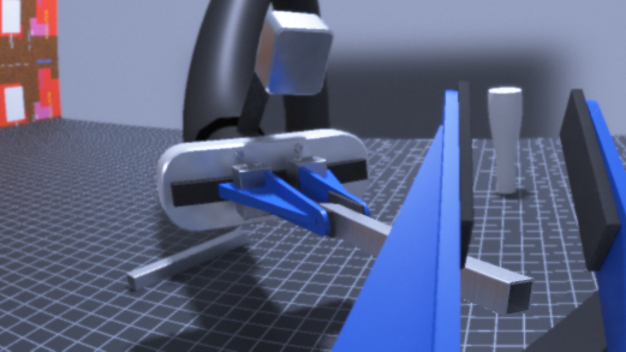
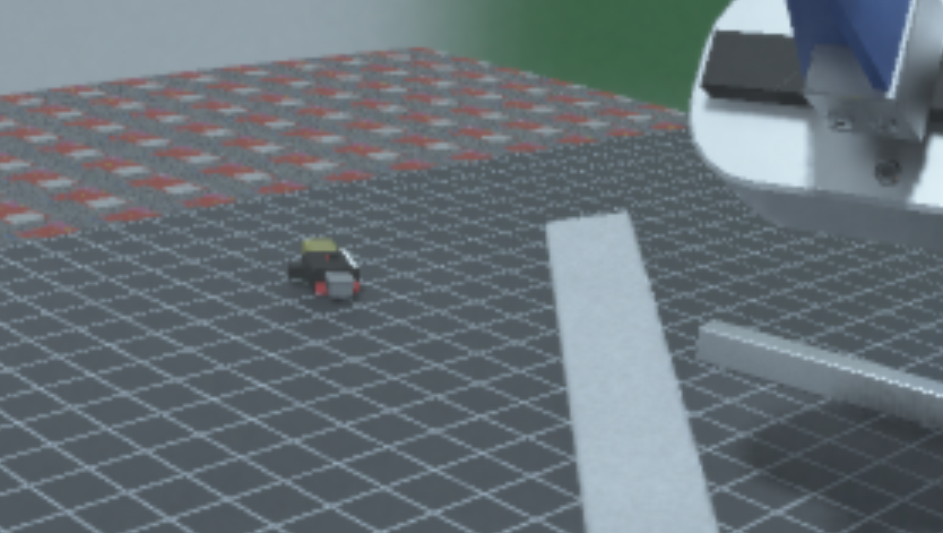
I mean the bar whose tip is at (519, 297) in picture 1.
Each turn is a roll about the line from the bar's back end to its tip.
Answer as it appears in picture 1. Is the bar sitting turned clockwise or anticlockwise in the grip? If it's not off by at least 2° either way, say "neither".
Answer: clockwise
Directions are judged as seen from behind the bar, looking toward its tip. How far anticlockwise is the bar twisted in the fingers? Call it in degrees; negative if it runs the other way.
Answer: 13
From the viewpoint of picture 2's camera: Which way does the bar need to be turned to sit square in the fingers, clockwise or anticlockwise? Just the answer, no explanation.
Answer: clockwise
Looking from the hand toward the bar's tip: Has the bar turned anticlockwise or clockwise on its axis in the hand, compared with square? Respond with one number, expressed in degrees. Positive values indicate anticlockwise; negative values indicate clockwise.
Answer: 13
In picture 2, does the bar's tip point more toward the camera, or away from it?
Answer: away
